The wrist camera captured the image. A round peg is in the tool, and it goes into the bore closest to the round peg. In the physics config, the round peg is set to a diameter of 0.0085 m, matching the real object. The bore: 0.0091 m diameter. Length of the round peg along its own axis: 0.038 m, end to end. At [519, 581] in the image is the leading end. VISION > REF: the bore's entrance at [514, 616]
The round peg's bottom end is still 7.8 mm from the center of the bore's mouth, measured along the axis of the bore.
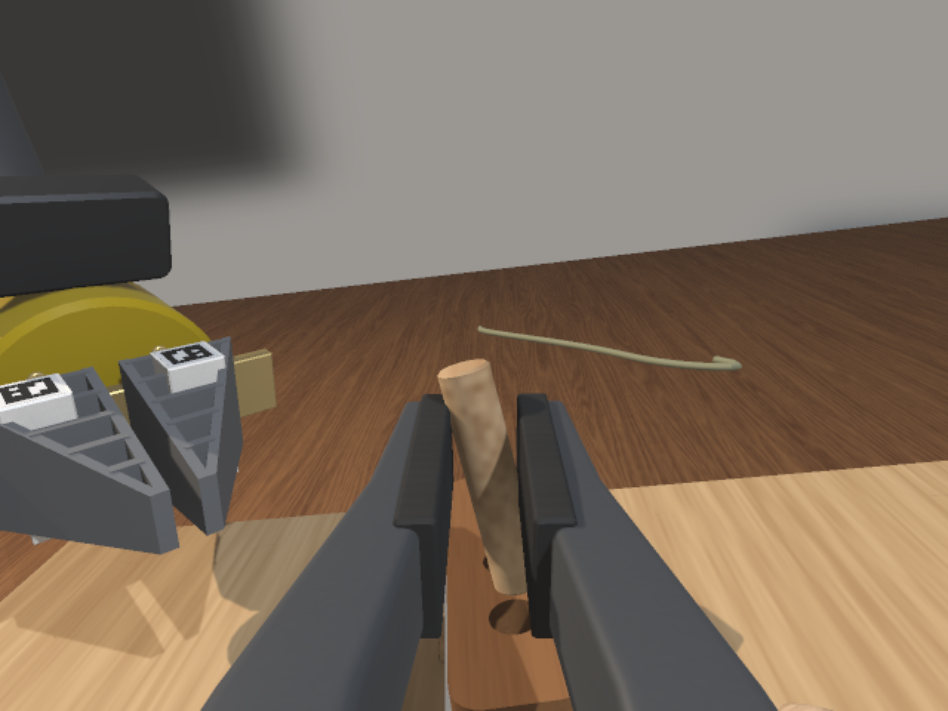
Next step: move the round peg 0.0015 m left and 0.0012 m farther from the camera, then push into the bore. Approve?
No. Swing the round peg's rear end 7° right and 6° closer to the camera, pivoting on its leading end. Then make that move, and push it straight in.
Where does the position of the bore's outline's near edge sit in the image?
[516, 634]
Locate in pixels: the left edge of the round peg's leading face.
[497, 587]
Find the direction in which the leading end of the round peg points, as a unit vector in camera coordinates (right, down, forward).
[0.25, 0.95, 0.19]
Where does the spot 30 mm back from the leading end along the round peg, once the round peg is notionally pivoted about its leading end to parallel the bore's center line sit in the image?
[499, 418]
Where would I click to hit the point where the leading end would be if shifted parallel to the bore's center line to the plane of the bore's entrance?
[523, 620]
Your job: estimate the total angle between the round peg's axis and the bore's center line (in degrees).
9°
